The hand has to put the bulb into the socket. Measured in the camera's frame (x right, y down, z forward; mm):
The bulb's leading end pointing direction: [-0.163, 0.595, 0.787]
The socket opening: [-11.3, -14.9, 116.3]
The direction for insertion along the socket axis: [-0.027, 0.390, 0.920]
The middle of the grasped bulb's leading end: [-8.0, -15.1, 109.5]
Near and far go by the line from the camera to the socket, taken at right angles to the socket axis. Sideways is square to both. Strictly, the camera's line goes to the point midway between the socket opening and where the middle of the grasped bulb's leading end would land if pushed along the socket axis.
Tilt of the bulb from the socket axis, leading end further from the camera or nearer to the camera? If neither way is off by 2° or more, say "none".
nearer
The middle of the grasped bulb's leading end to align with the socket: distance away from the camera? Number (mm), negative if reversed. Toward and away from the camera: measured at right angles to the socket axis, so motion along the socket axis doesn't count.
2.8
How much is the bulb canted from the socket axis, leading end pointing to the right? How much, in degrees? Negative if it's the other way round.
-9.5
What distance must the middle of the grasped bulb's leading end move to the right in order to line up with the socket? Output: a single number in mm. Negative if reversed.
-2.8
